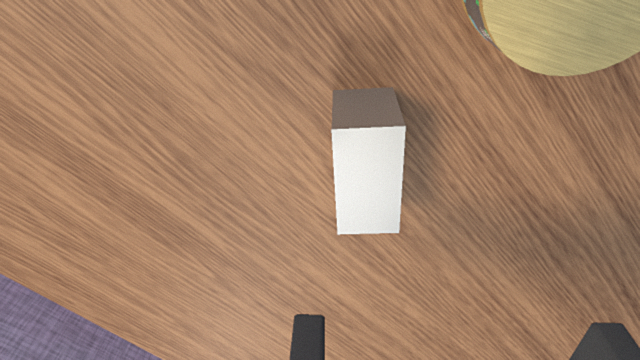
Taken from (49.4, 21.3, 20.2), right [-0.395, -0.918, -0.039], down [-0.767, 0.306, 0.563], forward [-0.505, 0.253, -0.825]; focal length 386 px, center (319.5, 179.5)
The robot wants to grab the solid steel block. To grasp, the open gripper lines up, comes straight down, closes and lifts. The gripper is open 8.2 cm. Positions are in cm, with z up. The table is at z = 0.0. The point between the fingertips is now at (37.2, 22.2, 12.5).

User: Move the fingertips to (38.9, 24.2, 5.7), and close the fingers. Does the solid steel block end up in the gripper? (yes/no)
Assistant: no
